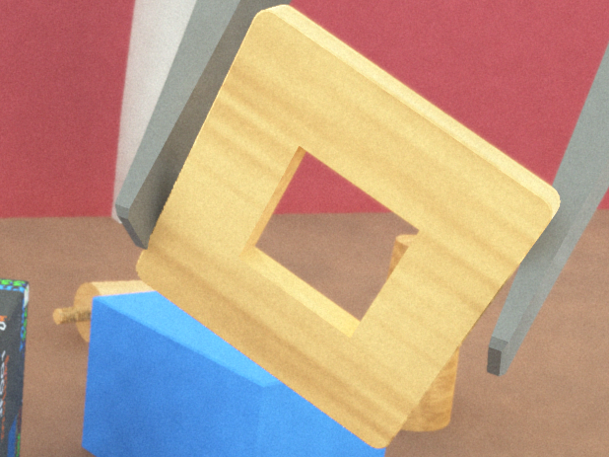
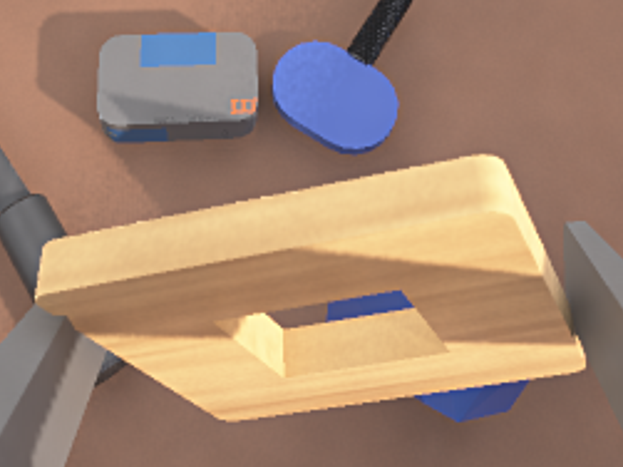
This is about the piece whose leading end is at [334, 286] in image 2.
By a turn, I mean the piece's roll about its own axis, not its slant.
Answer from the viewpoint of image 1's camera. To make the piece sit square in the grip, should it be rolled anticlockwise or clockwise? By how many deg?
18° anticlockwise
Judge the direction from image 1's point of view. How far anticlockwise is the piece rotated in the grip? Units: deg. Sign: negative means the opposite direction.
-18
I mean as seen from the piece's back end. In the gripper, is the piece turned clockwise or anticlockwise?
anticlockwise
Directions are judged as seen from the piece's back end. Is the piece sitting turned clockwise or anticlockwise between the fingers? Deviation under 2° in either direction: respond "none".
anticlockwise
